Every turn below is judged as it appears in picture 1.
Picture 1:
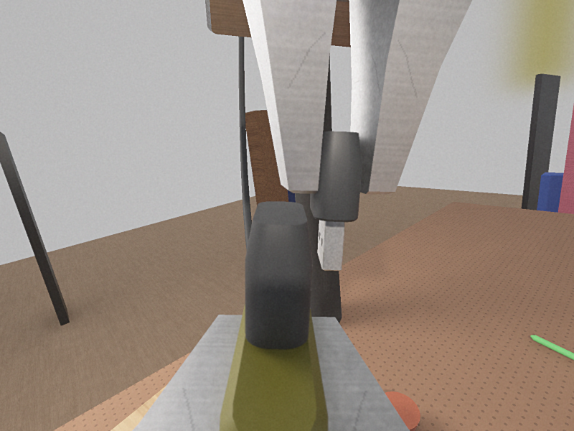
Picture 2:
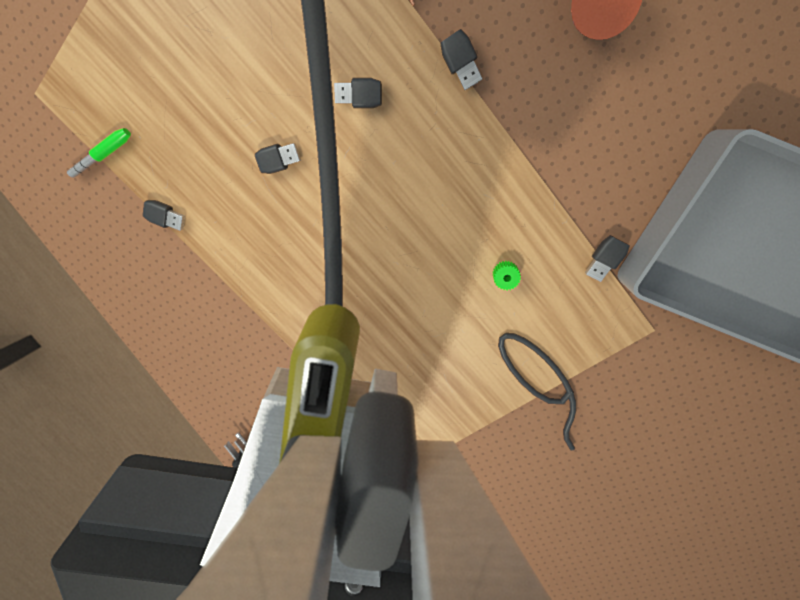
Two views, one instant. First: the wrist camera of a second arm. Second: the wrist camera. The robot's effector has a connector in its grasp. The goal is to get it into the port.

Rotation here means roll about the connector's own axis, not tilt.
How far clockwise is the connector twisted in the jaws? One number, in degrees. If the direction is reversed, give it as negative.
10
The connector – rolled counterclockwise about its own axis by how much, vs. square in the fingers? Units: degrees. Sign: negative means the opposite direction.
-10
